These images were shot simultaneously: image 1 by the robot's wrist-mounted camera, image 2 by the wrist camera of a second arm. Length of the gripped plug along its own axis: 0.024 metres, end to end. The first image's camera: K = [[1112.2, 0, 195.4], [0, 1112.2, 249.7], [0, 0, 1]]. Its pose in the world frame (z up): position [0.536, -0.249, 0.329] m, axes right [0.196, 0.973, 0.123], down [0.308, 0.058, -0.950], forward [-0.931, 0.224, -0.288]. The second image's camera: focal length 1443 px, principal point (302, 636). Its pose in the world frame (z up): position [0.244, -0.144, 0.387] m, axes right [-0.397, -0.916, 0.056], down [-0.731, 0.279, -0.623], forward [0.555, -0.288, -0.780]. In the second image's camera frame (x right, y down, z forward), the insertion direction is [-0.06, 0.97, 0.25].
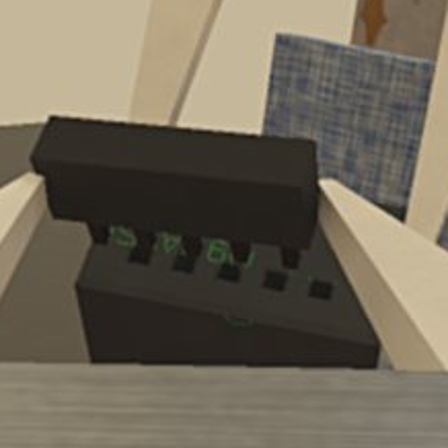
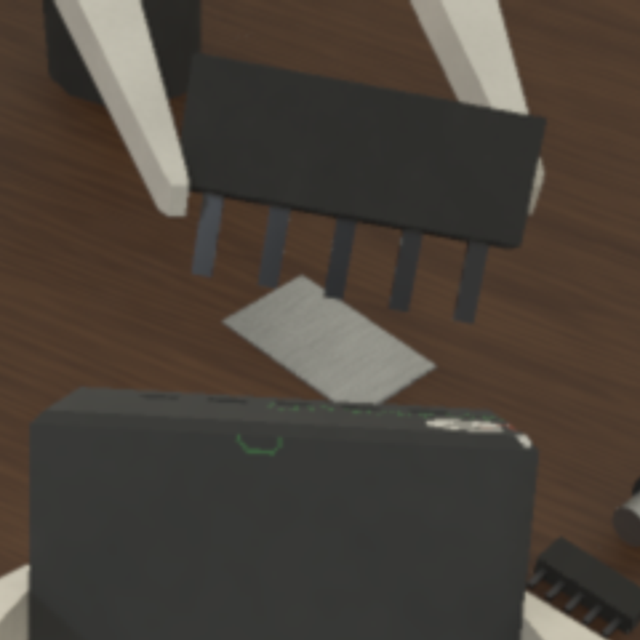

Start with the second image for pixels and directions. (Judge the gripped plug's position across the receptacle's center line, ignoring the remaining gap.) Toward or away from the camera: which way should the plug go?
Toward the camera

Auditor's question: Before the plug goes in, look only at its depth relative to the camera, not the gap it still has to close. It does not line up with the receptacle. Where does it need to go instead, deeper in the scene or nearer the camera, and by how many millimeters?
Nearer the camera, 6.2 mm

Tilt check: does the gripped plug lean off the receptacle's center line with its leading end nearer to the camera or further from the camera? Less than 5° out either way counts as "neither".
neither

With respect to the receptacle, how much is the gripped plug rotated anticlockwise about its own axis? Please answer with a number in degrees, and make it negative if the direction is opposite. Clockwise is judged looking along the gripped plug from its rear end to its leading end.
-1

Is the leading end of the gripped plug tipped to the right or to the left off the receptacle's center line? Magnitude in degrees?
left, 7°

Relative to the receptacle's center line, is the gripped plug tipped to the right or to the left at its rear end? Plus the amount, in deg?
right, 7°

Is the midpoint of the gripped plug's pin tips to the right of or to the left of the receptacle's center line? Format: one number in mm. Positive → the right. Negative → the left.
3.9

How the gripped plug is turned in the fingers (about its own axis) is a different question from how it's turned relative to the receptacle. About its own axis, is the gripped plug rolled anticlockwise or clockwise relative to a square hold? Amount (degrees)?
clockwise, 15°
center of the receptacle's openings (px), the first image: (229, 270)
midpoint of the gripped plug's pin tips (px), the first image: (194, 250)
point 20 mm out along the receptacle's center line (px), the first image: (227, 195)
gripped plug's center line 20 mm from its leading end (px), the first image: (173, 167)
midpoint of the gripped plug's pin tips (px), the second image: (332, 299)
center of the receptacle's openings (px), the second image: (294, 404)
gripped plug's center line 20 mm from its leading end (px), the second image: (362, 126)
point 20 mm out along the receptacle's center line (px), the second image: (303, 229)
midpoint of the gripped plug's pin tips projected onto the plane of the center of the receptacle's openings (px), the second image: (326, 401)
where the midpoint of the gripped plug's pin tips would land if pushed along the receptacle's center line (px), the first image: (197, 294)
